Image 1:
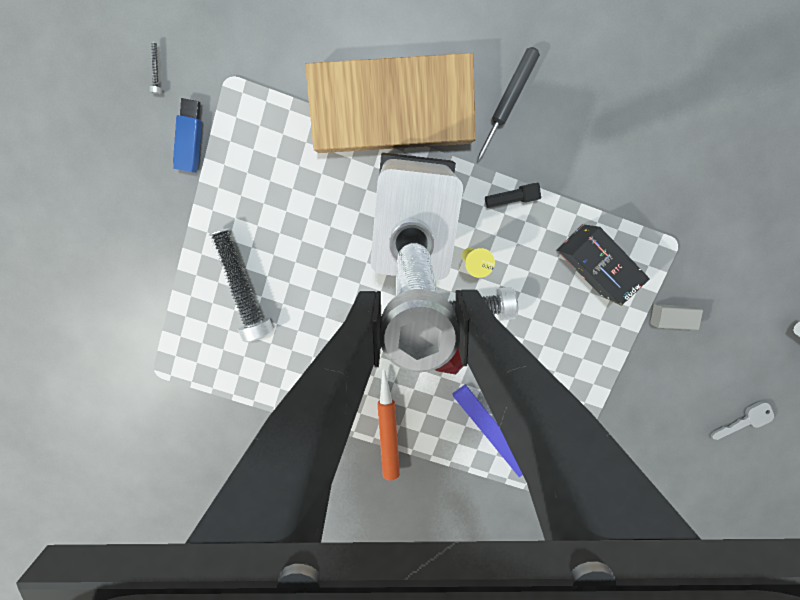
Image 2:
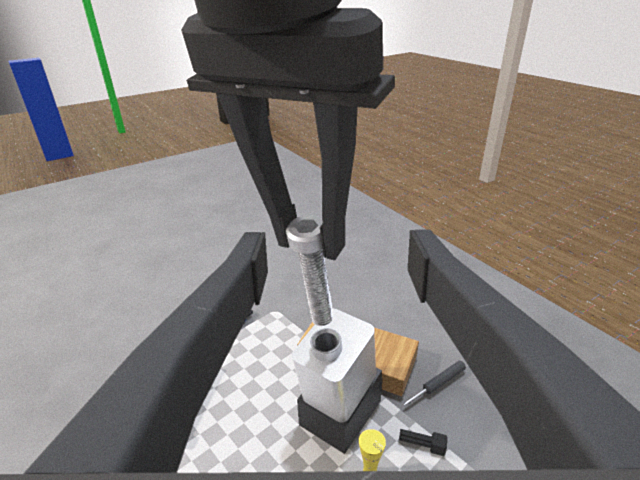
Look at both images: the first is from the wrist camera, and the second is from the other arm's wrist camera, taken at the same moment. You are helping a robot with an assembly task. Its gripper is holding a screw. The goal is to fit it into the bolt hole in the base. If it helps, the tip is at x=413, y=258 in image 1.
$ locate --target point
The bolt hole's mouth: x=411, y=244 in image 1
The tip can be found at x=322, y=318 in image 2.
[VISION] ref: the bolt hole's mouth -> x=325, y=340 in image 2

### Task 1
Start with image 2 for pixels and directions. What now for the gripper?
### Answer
It's lined up and straight, so slide it straight in.
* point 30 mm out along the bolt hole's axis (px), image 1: x=413, y=261
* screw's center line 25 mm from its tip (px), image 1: x=415, y=275
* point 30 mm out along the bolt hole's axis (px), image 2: x=321, y=314
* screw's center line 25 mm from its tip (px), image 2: x=318, y=294
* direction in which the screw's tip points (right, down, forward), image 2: [0.11, 0.76, 0.64]
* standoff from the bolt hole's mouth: 26 mm
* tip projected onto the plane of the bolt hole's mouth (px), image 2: x=326, y=340
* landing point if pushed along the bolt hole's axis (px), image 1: x=412, y=244
